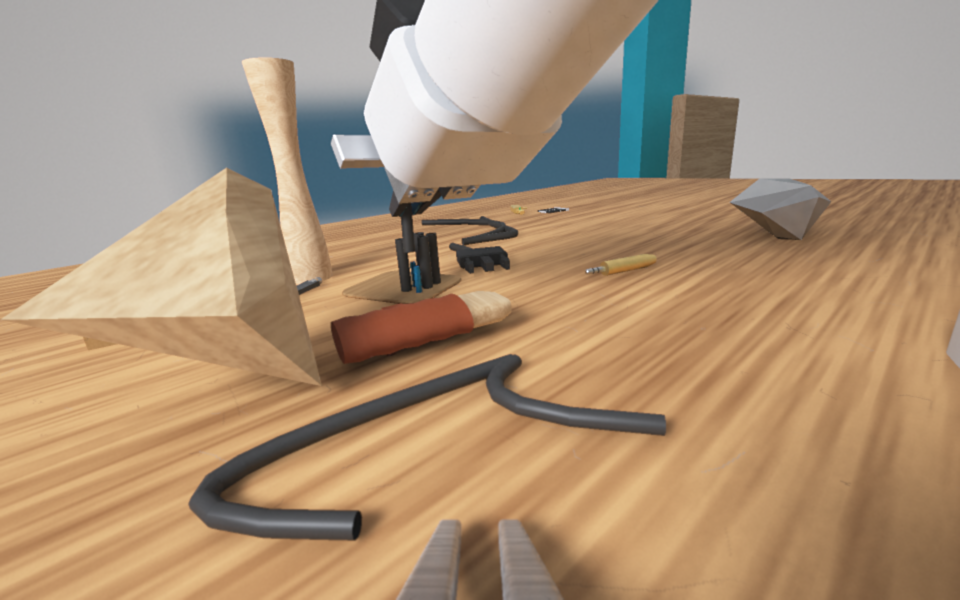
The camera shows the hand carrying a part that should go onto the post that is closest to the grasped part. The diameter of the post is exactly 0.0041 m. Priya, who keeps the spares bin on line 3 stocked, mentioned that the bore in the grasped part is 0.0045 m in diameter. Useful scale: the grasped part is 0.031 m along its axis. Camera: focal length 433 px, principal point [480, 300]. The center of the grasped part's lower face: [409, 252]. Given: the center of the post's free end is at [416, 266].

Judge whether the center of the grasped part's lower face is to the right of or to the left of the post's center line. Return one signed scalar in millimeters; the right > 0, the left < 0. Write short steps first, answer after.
Leading end at [409, 252], post at [416, 266]
Gap along the axis ≈ 8.9 mm
Pushed straight on, it lands at [411, 267]
Its miss has a component of 5.3 px to the left
Scale that way ≈ 1.74 px/mm
Offset = 5.3 / 1.74 = 3.0 mm
Answer: -3.0
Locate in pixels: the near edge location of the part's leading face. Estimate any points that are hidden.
[409, 252]
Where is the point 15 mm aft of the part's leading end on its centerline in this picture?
[407, 225]
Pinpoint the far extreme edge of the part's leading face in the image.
[409, 251]
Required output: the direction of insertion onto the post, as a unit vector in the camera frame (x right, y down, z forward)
[0.06, 0.94, 0.33]
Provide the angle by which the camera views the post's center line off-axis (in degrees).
76°
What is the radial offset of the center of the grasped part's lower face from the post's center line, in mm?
3.0 mm
